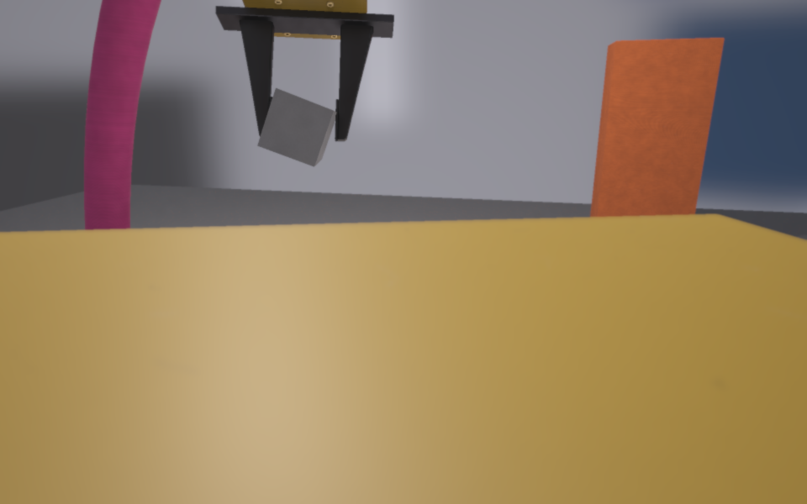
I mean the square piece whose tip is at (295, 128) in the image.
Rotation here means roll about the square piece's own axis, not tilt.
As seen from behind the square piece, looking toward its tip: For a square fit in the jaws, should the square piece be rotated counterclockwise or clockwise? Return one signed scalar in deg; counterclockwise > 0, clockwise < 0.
-19
